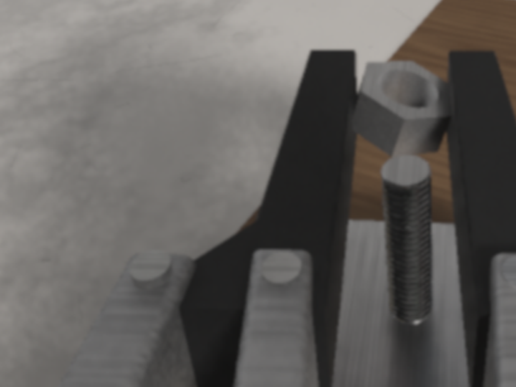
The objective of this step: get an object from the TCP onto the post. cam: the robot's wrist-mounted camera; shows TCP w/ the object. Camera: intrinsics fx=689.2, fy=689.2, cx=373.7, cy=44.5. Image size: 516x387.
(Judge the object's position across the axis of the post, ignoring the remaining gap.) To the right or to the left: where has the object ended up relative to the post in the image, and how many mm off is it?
To the left, 1.6 mm

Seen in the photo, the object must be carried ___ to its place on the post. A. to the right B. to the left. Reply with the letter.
A

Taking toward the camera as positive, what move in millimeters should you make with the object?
-3.4 mm

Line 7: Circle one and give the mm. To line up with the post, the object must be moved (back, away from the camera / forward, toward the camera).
Back, away from the camera, 3.4 mm

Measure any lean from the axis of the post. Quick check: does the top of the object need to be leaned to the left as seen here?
Yes.
